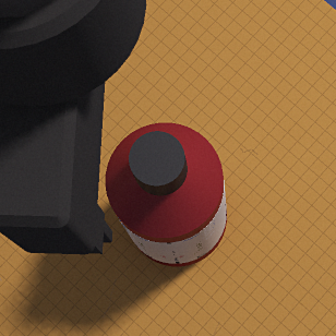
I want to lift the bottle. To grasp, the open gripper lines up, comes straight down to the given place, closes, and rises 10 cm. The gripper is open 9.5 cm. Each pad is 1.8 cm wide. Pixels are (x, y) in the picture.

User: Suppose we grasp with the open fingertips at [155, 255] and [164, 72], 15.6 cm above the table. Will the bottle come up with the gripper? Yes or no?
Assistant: Yes
